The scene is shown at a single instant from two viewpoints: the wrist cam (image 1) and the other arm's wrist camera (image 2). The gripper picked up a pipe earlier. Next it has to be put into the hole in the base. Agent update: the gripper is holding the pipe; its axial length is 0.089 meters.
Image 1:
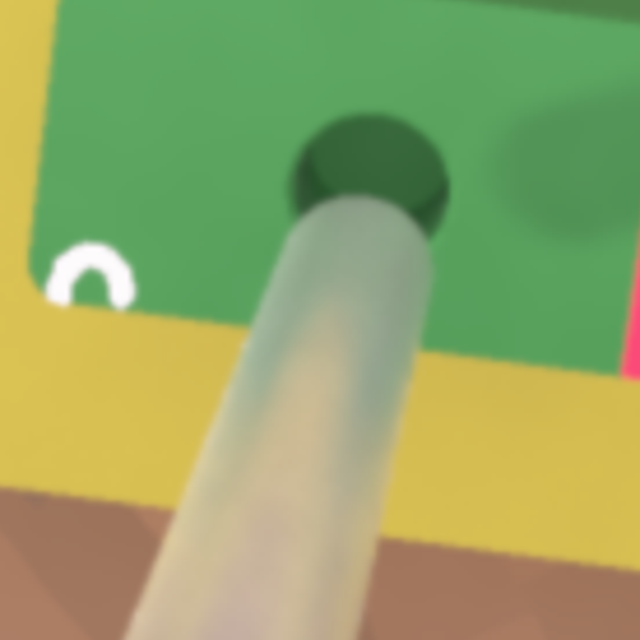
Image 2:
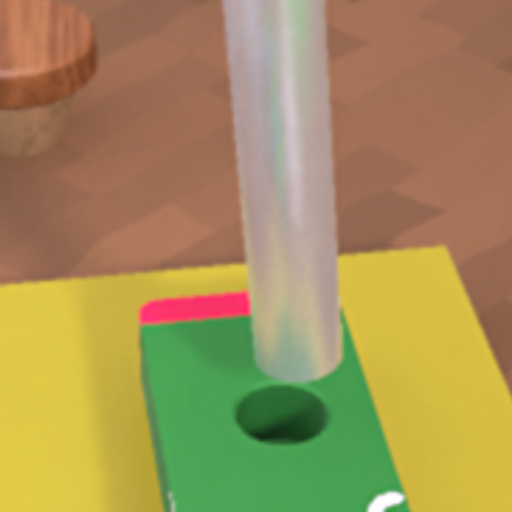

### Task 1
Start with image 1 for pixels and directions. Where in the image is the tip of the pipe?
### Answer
(356, 271)
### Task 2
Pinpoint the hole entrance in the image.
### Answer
(371, 193)
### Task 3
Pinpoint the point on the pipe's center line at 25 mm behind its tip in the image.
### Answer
(315, 405)
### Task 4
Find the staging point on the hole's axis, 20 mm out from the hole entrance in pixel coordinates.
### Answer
(344, 301)
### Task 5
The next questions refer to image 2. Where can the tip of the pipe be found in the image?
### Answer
(298, 353)
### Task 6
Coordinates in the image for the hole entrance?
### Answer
(282, 411)
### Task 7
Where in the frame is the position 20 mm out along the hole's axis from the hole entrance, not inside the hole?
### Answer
(284, 300)
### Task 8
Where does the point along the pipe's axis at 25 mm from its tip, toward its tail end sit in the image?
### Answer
(288, 209)
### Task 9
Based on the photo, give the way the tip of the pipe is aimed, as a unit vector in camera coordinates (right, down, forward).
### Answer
[0.09, 0.80, 0.59]
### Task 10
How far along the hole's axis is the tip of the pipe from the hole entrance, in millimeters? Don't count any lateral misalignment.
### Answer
10 mm
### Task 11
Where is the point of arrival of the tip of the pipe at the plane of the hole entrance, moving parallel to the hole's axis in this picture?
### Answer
(296, 409)
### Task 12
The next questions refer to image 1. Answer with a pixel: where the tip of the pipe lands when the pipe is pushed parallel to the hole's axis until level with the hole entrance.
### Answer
(369, 217)
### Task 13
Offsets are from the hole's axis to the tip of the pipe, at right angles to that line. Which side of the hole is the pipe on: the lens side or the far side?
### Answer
the far side
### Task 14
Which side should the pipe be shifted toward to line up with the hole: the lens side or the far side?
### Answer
the lens side
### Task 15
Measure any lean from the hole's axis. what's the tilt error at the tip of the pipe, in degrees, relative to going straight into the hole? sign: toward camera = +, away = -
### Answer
-4°
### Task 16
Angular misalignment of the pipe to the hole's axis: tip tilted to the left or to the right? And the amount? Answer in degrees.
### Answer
1° right
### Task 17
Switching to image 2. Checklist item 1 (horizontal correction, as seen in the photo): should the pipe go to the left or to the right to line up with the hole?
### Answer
Left
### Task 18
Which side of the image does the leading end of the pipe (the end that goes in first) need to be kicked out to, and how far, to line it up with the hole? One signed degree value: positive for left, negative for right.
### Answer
4°
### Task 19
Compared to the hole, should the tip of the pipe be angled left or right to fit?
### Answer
Left.
